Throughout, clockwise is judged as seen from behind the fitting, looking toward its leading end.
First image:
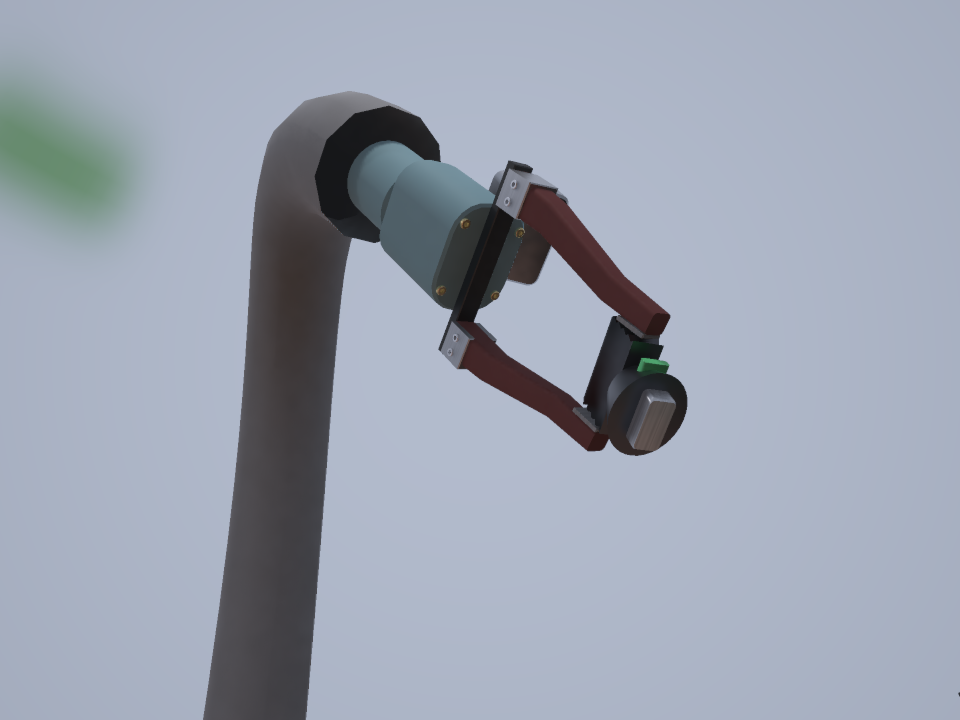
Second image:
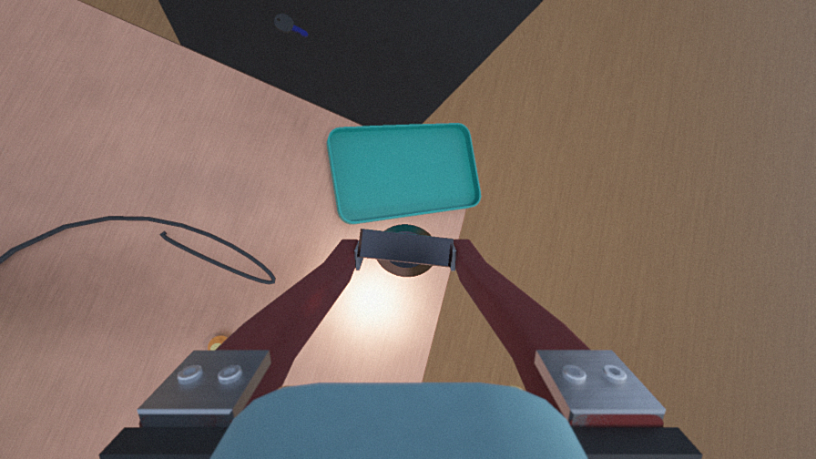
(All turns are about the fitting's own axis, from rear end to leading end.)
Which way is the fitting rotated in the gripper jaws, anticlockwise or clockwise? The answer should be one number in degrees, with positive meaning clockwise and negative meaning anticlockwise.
6
